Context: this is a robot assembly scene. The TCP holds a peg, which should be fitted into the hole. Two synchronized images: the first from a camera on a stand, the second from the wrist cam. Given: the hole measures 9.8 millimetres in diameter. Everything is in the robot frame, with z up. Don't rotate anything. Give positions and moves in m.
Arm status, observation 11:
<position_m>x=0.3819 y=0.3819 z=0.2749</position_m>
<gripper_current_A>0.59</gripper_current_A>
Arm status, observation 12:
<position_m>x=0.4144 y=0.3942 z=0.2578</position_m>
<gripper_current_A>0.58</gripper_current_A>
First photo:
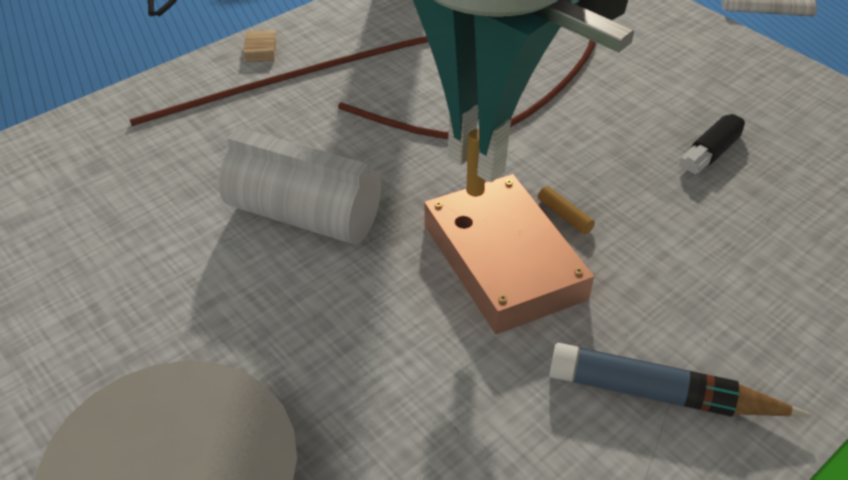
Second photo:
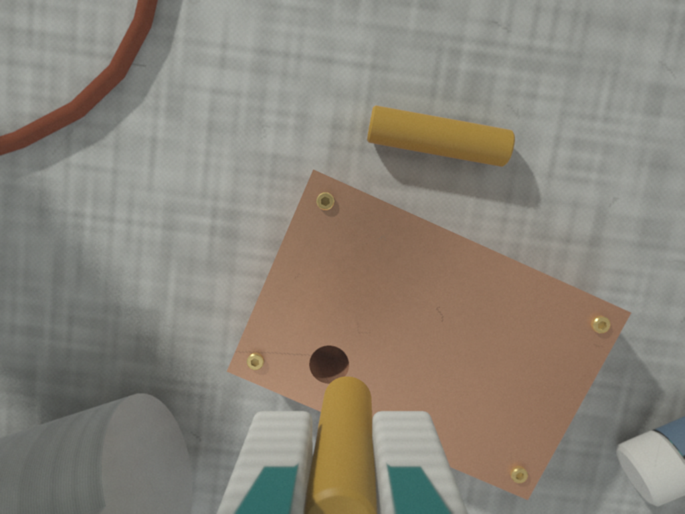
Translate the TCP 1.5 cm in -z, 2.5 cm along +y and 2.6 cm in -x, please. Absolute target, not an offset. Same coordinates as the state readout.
x=0.3884 y=0.4192 z=0.2428
